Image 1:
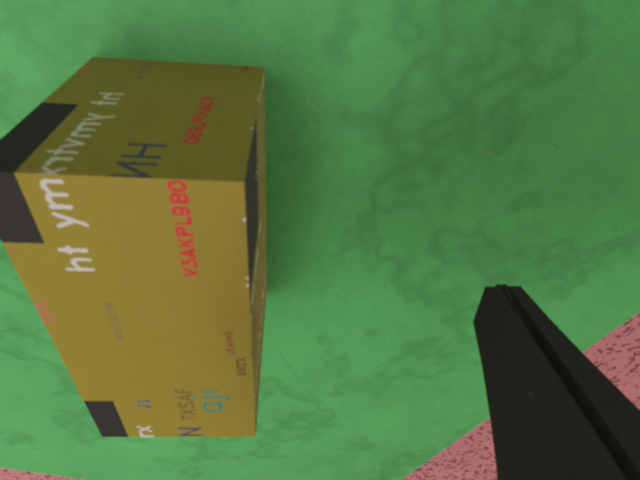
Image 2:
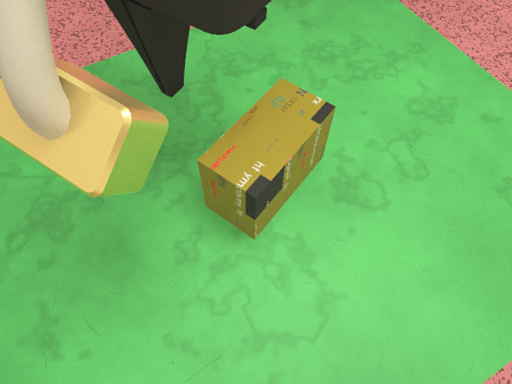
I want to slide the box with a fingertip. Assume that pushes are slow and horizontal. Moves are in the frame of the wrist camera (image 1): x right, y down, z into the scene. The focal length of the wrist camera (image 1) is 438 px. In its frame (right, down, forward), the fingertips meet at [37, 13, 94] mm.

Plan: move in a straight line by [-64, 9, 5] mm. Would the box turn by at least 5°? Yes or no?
Yes
